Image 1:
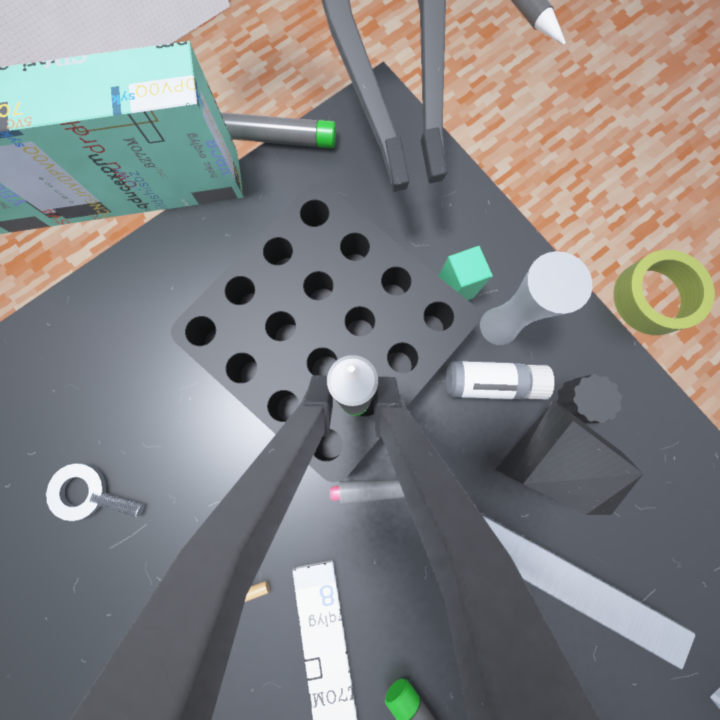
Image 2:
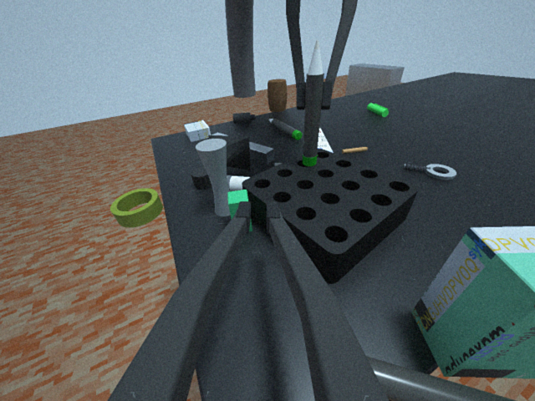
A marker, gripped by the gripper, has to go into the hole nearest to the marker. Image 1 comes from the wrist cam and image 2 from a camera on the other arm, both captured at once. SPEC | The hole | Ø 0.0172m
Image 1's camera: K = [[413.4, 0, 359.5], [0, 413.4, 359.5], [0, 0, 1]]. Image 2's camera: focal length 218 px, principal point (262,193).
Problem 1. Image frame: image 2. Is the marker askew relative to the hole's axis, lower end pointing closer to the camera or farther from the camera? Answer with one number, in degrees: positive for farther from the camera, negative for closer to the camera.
0
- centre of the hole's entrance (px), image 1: (365,400)
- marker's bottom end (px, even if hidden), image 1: (354,400)
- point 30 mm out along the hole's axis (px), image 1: (366,396)
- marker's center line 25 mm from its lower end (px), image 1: (354,396)
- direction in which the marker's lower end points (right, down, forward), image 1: [0.00, 0.16, 0.99]
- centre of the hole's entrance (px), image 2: (304,163)
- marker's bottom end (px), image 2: (309,163)
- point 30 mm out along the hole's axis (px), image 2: (305,139)
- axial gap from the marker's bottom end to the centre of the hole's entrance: 0.2 mm
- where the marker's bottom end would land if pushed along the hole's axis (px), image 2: (309,163)
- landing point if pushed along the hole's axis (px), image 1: (354,400)
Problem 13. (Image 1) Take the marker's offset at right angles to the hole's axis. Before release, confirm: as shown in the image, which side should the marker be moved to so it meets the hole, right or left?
Right
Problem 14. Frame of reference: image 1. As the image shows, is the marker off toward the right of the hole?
No
